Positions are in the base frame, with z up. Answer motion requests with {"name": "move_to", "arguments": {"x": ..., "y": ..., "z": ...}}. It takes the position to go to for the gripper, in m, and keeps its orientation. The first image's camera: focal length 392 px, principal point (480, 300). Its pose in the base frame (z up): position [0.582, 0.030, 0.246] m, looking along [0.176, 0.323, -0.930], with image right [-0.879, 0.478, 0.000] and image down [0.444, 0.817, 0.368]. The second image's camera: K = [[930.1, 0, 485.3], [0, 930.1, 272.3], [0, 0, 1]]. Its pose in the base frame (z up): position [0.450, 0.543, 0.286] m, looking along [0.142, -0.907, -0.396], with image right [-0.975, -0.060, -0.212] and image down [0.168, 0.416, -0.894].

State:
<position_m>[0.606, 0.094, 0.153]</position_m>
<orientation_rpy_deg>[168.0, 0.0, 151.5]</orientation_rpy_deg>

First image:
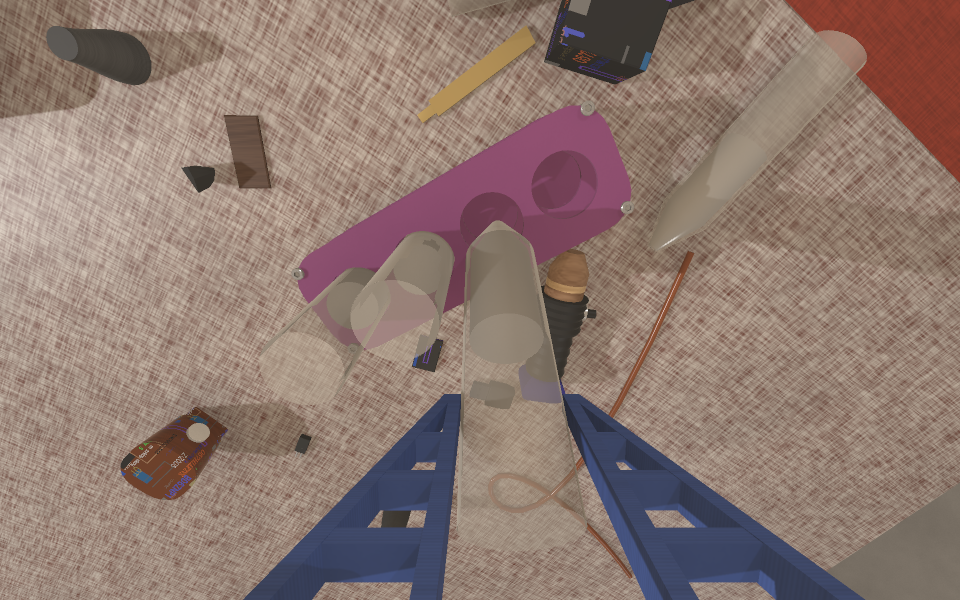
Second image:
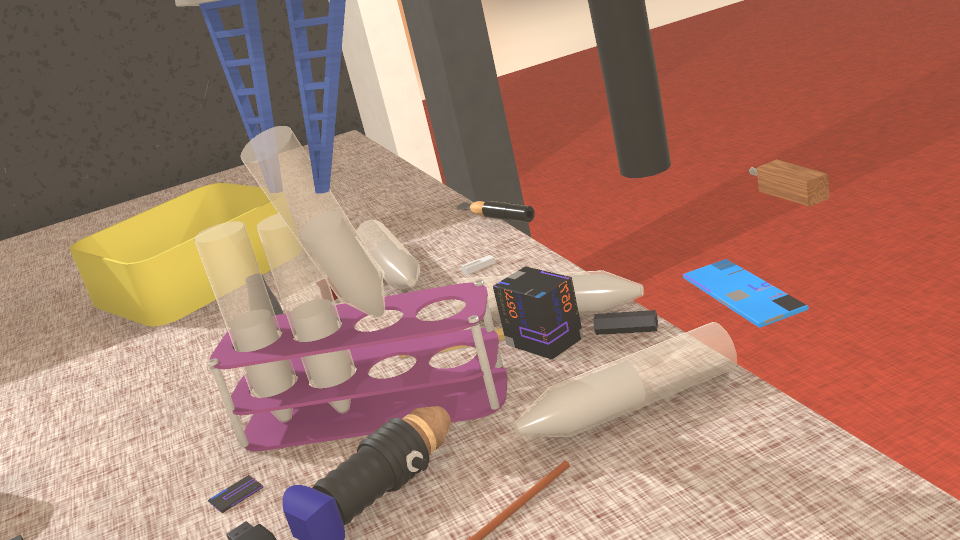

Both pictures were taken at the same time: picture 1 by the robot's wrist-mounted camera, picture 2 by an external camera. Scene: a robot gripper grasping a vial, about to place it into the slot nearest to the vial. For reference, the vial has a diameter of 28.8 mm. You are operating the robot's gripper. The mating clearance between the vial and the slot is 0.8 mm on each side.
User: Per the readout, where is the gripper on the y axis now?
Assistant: 0.094
